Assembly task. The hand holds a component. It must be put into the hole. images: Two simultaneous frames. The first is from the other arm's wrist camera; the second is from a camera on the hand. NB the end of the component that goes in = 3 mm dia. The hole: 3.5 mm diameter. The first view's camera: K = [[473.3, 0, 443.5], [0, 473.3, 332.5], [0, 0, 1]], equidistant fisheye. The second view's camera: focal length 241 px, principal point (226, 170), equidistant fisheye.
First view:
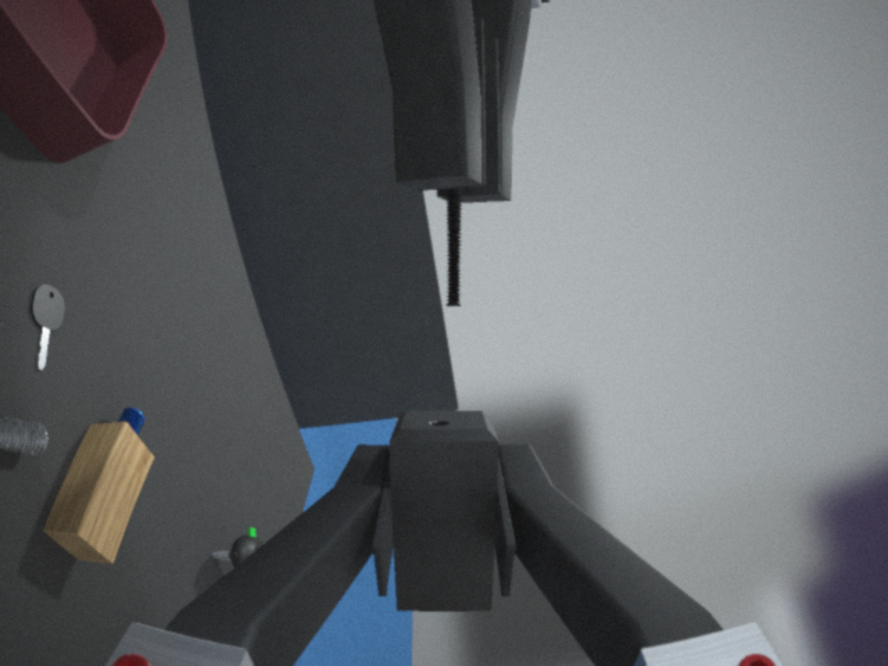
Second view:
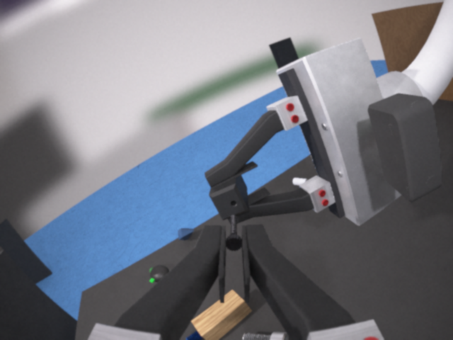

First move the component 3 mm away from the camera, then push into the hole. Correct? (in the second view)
Yes. It's already straight, so go ahead.
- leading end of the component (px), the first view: (453, 306)
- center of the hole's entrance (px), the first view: (439, 423)
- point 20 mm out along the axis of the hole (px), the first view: (439, 318)
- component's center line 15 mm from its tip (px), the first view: (454, 224)
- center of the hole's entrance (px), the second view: (233, 203)
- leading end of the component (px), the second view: (233, 217)
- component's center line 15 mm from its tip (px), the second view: (233, 232)
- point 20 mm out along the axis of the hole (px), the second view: (232, 220)
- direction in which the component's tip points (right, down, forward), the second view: [0.02, -0.29, 0.96]
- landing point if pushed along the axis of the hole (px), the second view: (234, 198)
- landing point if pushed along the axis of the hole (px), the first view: (453, 425)
